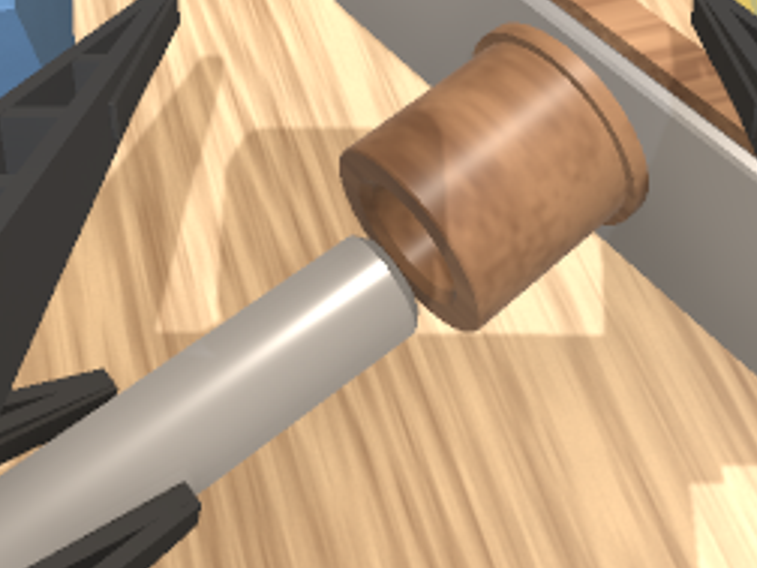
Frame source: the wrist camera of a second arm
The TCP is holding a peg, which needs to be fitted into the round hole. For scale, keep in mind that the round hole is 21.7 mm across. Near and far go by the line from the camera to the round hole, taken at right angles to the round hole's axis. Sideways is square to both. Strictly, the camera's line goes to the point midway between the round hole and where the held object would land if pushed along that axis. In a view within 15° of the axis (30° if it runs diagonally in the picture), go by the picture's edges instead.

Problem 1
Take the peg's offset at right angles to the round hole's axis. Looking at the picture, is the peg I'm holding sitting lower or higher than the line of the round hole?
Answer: lower
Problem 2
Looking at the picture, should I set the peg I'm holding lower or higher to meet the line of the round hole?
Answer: higher
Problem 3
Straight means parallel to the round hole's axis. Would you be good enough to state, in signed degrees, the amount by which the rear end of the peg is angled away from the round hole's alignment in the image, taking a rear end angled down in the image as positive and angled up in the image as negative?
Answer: -3°
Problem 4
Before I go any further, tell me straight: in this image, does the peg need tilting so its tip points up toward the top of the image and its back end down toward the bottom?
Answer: Yes
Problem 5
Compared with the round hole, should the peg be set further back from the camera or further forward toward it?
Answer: Further forward
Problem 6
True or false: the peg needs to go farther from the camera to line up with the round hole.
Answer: False
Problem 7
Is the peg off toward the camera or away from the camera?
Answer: away from the camera
